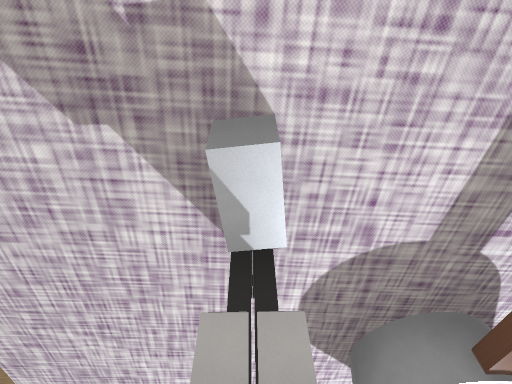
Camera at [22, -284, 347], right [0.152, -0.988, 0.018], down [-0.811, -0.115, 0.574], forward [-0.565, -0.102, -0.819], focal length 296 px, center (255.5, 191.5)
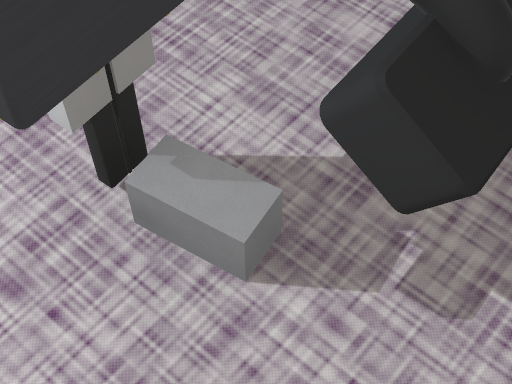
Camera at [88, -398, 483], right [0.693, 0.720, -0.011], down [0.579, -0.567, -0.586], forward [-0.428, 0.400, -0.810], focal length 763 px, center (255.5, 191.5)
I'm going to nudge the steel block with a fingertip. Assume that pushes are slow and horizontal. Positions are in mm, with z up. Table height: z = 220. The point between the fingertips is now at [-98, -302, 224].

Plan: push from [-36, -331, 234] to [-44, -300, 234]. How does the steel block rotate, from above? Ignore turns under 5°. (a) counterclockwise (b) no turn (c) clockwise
a
